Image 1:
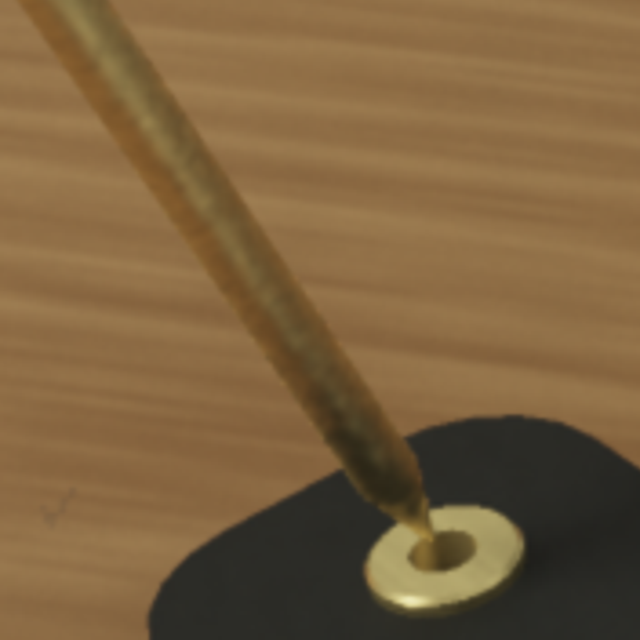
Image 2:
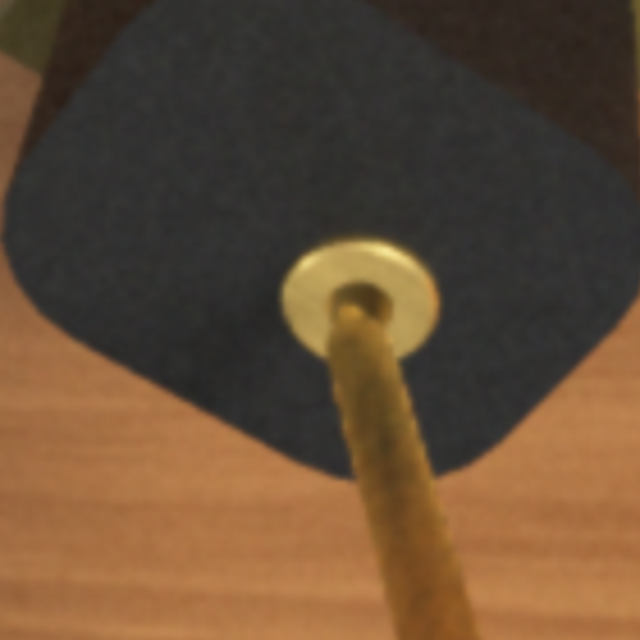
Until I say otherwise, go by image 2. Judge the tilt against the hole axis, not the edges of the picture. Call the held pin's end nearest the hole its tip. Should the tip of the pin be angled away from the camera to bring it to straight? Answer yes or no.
no
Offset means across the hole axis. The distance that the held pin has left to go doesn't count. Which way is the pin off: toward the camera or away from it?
Toward the camera, 2.3 mm.
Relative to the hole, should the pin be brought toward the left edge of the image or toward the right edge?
It should be brought toward the right edge.
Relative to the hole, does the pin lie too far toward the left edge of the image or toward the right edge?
It lies too far toward the left edge.
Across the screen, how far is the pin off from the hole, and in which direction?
0.9 mm to the left
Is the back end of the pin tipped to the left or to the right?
right
